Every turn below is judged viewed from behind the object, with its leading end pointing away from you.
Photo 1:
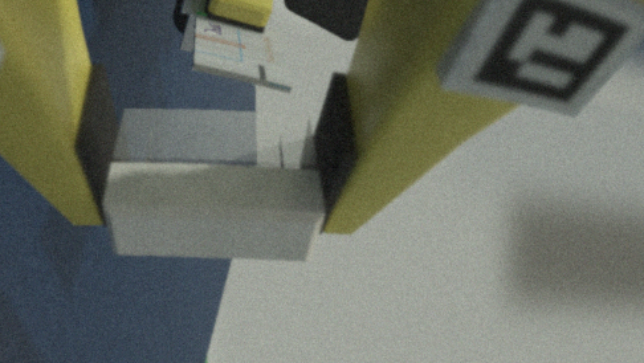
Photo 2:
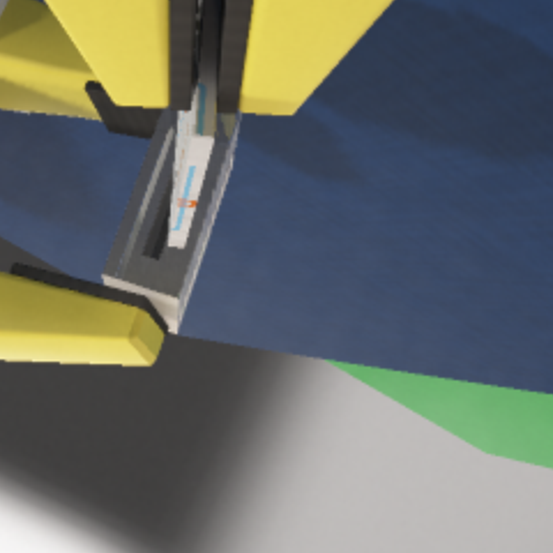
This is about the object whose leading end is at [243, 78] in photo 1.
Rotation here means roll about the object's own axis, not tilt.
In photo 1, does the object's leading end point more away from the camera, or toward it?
toward
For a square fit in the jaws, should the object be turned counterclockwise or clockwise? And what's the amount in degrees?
0.6° counterclockwise
